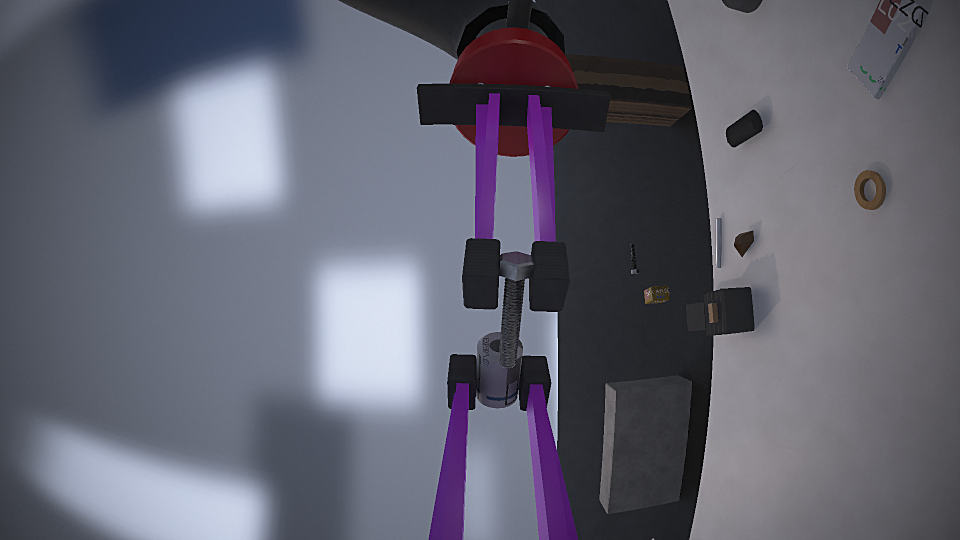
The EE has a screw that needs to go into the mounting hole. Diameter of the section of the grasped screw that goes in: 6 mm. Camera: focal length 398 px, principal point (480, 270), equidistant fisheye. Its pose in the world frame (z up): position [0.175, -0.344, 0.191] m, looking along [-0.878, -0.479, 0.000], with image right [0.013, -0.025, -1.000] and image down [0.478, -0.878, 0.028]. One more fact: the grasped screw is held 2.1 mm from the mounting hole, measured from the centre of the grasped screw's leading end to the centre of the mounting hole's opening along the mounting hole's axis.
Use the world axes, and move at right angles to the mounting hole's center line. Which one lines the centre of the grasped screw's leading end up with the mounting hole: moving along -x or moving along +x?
-x
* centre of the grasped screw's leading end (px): (507, 363)
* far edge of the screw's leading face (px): (507, 357)
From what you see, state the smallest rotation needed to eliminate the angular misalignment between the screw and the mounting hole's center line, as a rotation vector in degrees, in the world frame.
[1, 0, -3]
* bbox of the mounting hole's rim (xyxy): [489, 339, 510, 352]
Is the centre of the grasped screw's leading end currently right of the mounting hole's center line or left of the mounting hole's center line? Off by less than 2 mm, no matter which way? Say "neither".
right
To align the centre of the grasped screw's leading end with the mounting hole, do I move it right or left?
left
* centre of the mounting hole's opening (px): (499, 345)
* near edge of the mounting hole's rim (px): (499, 352)
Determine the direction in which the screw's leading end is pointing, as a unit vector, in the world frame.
[0.06, -1.00, 0.06]
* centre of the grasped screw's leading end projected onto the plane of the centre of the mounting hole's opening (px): (506, 367)
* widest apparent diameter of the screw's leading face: 18 px
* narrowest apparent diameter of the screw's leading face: 11 px
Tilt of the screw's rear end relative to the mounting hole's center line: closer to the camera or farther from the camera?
farther
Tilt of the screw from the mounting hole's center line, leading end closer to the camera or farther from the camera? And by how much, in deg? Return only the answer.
closer, 3 degrees
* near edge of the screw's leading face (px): (506, 368)
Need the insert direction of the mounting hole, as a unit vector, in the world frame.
[0.00, -1.00, 0.05]
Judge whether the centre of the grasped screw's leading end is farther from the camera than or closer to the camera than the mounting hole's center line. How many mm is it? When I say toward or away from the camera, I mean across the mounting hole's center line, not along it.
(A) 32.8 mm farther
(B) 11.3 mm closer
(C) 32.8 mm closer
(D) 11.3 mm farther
B
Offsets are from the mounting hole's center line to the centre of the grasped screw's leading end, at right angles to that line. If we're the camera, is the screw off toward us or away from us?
toward us
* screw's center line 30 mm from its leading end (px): (514, 281)
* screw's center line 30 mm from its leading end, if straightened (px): (513, 284)
